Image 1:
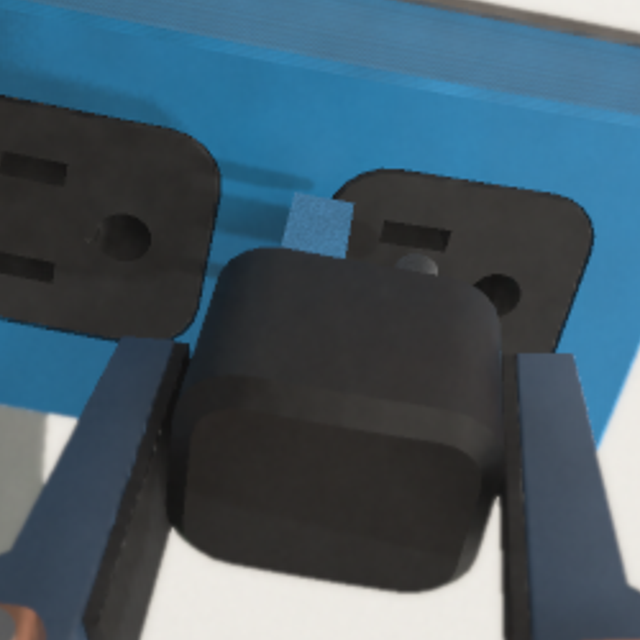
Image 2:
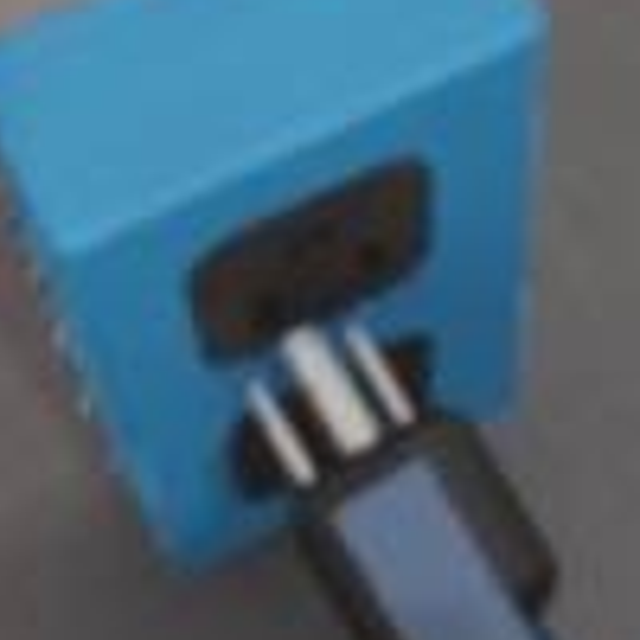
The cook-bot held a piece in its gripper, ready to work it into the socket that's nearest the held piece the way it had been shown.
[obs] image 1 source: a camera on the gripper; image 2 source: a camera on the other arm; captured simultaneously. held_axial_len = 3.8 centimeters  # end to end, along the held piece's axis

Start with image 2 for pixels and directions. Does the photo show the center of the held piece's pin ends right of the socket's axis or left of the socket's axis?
left
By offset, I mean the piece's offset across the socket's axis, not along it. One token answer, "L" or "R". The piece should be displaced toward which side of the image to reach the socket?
R
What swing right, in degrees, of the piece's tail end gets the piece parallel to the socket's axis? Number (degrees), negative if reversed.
-1
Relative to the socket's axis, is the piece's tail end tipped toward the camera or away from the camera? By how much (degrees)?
away, 9°
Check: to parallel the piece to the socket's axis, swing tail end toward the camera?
yes
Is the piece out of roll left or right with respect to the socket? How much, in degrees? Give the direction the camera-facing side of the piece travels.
left, 4°
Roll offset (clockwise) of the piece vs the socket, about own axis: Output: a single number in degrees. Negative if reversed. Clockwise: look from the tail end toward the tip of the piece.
-4
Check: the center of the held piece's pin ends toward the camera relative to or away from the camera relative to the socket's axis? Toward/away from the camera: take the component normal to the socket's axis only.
away
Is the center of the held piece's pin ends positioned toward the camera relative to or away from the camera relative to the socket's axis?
away
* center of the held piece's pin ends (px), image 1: x=362, y=260
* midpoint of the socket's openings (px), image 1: x=445, y=289
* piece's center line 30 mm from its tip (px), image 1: x=336, y=443
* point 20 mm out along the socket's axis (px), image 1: x=473, y=399
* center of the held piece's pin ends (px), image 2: x=299, y=348
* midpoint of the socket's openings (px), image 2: x=313, y=267
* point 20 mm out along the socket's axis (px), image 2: x=402, y=418
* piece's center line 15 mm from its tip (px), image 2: x=367, y=462
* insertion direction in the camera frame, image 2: [-0.48, -0.79, 0.37]
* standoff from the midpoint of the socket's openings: 3.0 mm
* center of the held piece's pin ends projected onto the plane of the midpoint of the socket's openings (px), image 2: x=287, y=327
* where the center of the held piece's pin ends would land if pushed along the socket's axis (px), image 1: x=360, y=246
